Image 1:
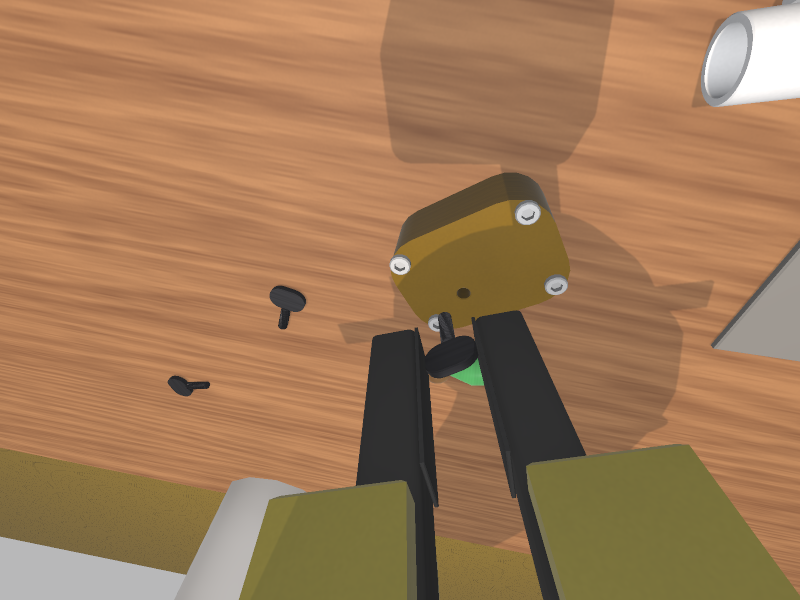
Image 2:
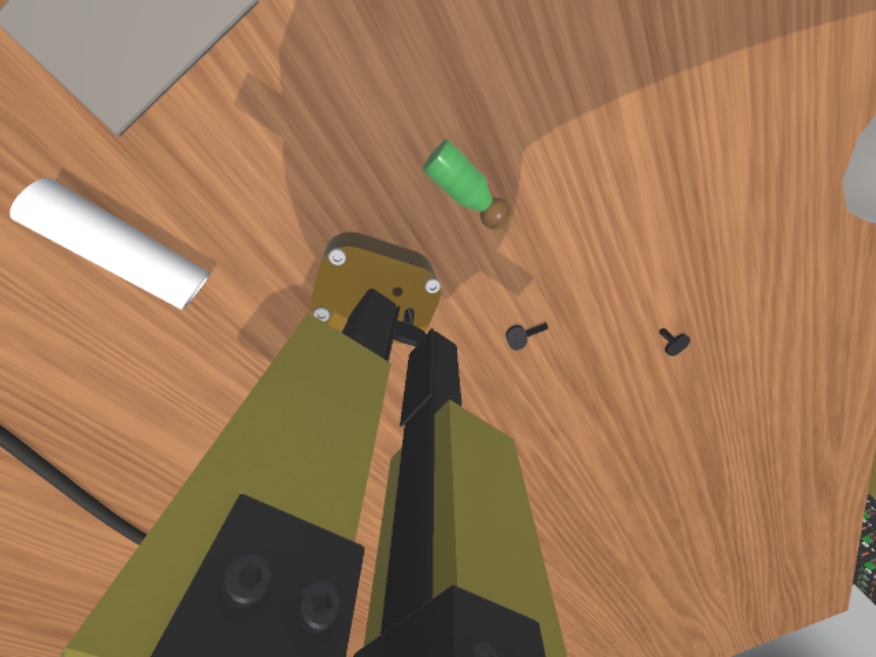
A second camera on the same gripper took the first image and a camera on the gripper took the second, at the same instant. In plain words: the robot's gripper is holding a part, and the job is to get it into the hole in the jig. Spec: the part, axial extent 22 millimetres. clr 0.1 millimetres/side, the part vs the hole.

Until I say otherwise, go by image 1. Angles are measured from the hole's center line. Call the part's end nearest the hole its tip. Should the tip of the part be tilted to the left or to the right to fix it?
The tip should be tilted to the right.

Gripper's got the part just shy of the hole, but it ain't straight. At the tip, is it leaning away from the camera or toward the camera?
Away

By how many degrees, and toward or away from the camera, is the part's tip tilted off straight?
5 degrees, away from the camera.

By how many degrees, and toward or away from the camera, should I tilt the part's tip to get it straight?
5 degrees, toward the camera.

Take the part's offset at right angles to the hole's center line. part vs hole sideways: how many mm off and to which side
5 mm, left

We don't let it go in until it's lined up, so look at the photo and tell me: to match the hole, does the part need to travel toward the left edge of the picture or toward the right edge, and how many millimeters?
Toward the right edge, 5 mm
